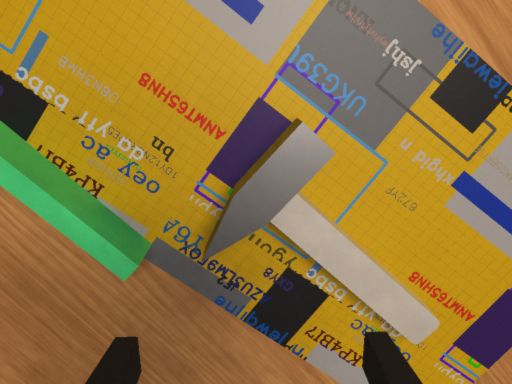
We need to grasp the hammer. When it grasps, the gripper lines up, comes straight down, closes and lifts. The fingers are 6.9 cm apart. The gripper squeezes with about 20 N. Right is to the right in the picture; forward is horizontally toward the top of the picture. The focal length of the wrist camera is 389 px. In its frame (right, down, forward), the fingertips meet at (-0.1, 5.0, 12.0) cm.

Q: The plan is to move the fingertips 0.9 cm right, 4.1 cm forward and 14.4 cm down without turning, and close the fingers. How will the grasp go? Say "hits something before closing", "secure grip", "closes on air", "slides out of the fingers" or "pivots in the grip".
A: hits something before closing

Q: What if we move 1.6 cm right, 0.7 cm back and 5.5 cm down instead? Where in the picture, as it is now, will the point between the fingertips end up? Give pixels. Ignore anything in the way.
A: (285, 284)

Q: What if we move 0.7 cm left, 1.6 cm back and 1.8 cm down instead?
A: (232, 356)

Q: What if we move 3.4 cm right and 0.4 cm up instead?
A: (365, 359)

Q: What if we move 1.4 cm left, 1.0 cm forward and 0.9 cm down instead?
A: (208, 307)

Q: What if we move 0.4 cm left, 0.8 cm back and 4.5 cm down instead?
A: (241, 299)

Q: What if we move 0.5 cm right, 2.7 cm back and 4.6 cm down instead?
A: (263, 333)
